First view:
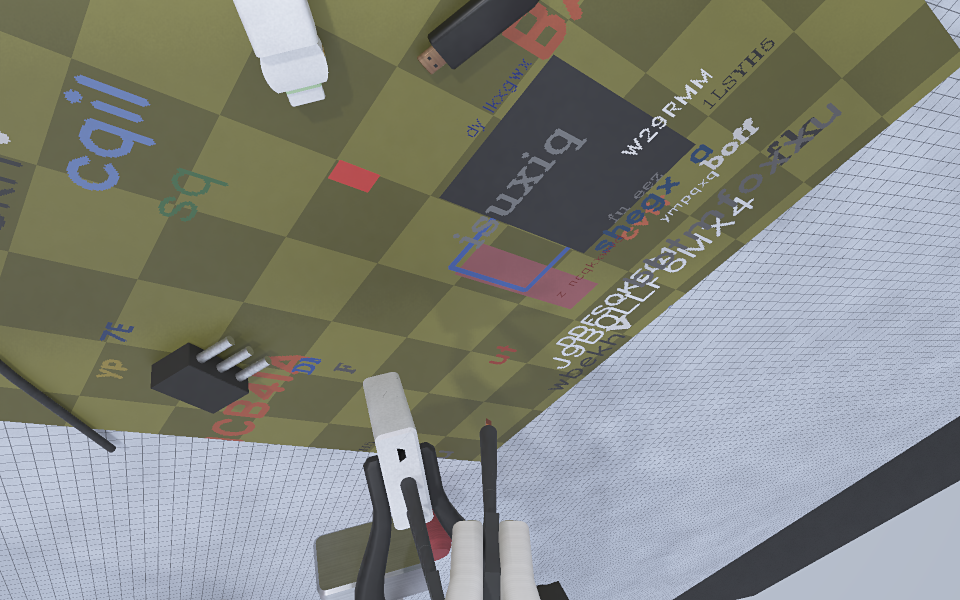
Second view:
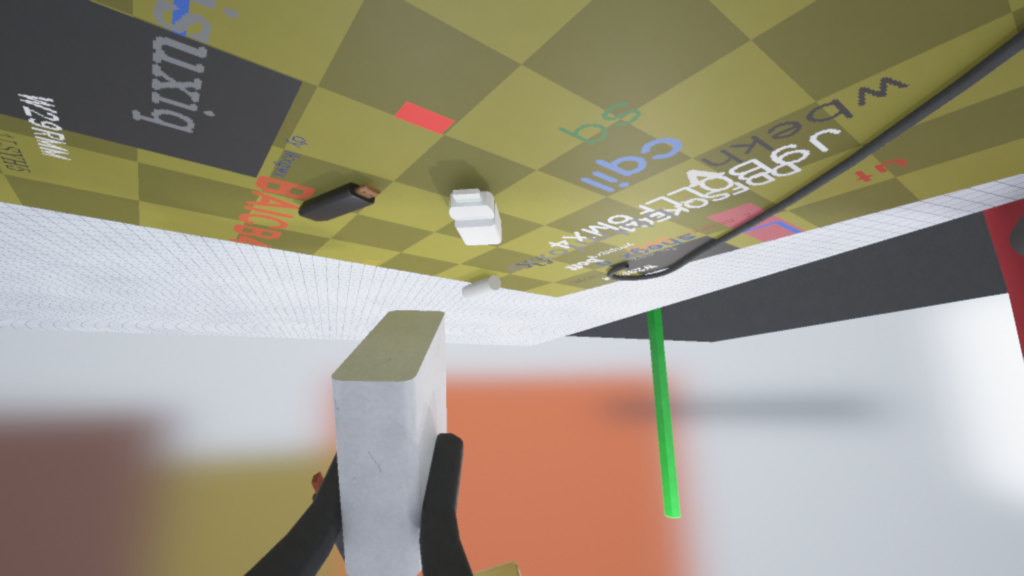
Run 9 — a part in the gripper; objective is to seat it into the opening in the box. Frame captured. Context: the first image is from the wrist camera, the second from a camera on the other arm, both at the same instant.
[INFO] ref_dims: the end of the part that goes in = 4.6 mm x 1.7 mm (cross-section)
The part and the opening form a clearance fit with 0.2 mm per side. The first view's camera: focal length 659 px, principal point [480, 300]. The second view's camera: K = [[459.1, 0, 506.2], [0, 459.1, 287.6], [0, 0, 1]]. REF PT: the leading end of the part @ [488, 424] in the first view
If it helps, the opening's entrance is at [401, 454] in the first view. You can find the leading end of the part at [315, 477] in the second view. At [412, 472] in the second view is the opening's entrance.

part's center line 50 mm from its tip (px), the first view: [490, 537]
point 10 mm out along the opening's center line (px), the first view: [407, 474]
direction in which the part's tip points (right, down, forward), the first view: [0.00, -0.35, 0.94]
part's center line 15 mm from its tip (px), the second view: [335, 522]
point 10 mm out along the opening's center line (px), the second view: [414, 509]
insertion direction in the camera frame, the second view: [0.02, -0.97, -0.23]
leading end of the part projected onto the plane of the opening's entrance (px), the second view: [312, 449]
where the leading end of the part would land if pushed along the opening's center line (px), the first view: [481, 410]
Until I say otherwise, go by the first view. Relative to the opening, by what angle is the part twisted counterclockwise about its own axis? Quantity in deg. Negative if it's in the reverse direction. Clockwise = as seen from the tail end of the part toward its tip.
-12
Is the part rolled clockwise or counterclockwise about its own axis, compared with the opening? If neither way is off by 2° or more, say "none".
clockwise
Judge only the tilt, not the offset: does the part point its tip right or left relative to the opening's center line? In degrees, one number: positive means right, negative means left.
14
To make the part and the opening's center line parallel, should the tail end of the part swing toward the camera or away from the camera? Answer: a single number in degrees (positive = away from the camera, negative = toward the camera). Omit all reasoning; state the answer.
7
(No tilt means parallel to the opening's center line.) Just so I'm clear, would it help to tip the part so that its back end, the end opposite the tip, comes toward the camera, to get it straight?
No
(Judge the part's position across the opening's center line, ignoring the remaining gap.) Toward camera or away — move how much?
5 mm away from the camera.
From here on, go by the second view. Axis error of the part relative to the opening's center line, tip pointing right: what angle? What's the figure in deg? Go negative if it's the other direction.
-15
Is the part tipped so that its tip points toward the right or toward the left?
Its tip points toward the left.
